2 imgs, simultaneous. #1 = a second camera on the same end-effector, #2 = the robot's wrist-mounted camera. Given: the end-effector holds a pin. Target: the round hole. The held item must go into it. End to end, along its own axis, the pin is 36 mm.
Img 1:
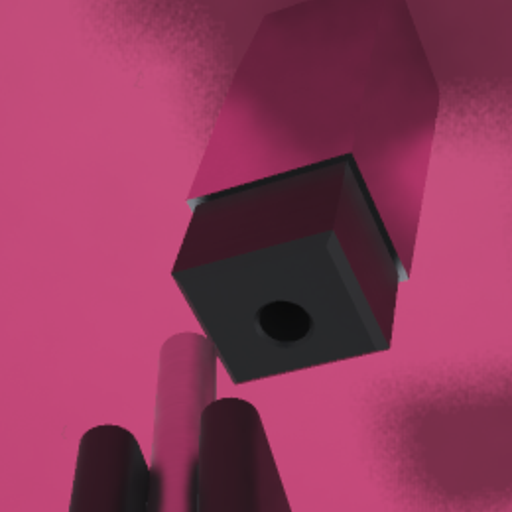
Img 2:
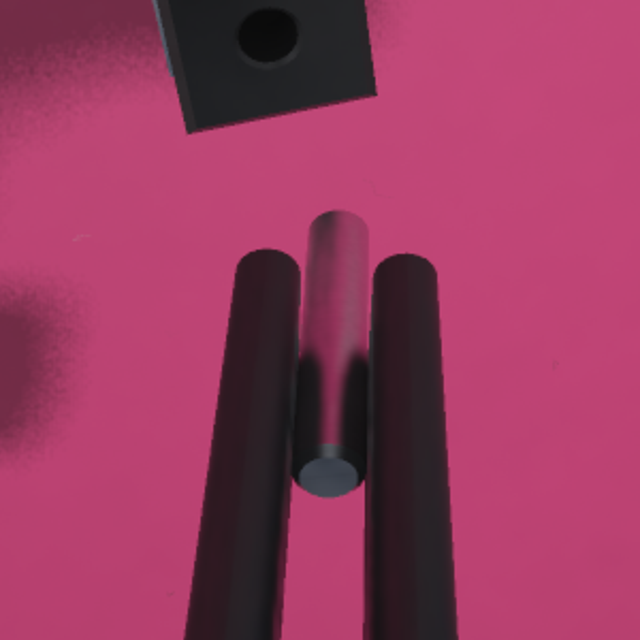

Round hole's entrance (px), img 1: (283, 324)
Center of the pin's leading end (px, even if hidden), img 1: (188, 351)
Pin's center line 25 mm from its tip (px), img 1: (181, 496)
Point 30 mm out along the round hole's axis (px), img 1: (246, 484)
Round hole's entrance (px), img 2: (268, 38)
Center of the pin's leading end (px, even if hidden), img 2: (338, 230)
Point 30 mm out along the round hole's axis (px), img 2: (307, 176)
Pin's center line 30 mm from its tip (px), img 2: (330, 428)
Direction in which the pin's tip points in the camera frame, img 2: [-0.03, -0.53, 0.85]
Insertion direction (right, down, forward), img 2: [-0.23, -0.50, 0.84]
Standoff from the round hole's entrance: 21.0 mm
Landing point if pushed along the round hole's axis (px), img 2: (309, 132)
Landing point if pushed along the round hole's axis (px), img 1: (221, 249)

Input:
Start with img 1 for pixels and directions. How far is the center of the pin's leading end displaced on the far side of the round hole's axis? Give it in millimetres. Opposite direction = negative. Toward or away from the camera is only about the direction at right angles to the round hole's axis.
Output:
-9.6

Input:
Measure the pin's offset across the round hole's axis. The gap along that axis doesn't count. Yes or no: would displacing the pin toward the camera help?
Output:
No

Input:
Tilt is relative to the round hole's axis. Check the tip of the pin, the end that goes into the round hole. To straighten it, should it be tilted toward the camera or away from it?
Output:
Toward the camera

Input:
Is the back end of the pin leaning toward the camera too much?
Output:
Yes

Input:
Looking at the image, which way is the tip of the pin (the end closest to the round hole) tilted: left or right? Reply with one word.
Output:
left

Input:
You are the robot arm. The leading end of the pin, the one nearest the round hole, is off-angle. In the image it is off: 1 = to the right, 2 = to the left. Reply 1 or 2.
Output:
2
